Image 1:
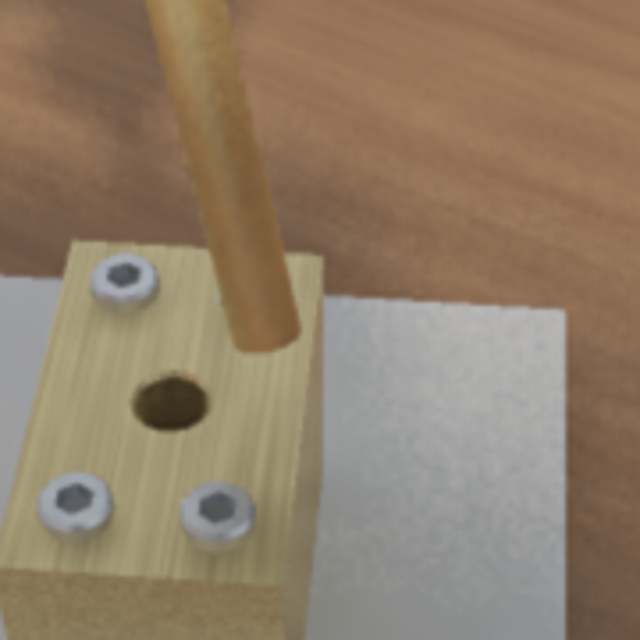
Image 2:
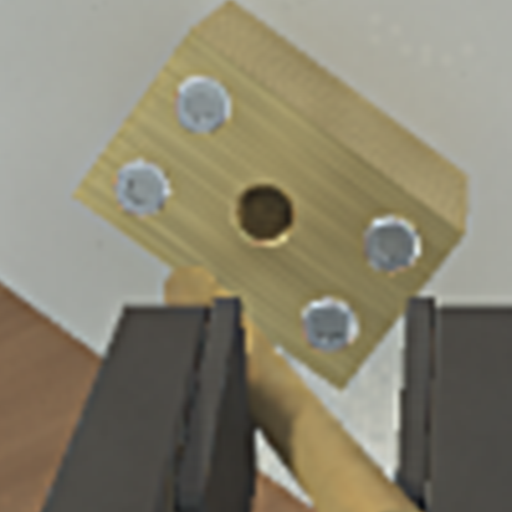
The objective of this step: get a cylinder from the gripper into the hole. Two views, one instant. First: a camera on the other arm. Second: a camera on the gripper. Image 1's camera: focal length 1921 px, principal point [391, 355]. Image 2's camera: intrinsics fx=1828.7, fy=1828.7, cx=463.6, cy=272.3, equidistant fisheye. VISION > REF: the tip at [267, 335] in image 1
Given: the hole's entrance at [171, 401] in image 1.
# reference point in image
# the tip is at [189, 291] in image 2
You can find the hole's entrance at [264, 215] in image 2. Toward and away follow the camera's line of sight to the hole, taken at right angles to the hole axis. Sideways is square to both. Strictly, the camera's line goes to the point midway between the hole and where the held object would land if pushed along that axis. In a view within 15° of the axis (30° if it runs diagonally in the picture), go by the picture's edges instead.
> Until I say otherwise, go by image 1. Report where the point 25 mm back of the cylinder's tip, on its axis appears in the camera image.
[191, 24]

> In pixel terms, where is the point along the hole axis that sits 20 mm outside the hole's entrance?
[155, 217]

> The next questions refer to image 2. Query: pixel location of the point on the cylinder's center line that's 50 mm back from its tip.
[324, 459]

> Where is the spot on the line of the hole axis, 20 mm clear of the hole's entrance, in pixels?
[238, 264]

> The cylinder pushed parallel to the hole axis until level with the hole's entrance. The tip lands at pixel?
[205, 265]

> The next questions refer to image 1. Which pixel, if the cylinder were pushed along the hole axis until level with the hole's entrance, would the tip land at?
[270, 424]

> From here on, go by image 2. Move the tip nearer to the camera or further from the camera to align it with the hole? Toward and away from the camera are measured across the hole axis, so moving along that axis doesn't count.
Nearer

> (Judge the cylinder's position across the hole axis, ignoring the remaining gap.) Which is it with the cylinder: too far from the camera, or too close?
Too far from the camera, 7.8 mm.

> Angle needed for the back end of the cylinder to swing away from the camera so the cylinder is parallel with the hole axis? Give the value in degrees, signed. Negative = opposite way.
11

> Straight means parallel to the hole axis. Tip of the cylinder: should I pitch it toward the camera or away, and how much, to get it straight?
Toward, 11°

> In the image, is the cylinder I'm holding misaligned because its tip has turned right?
No

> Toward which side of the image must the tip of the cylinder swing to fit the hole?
Right

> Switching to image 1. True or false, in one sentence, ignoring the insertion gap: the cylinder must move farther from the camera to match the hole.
True, it must move farther from the camera.

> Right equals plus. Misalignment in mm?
7.6 mm
